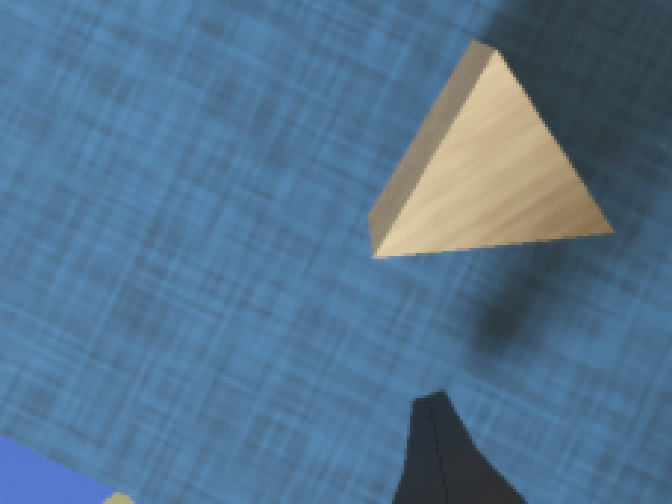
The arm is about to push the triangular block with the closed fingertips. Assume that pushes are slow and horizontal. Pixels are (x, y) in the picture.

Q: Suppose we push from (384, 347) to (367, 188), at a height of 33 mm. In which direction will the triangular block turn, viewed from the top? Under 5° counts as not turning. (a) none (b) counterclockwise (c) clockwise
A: c
